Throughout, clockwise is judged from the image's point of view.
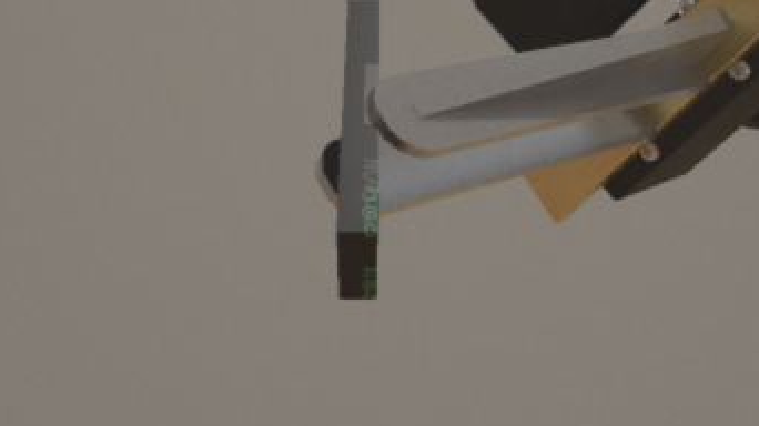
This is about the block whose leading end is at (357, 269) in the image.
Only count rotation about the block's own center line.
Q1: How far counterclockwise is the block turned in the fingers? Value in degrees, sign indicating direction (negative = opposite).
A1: 31
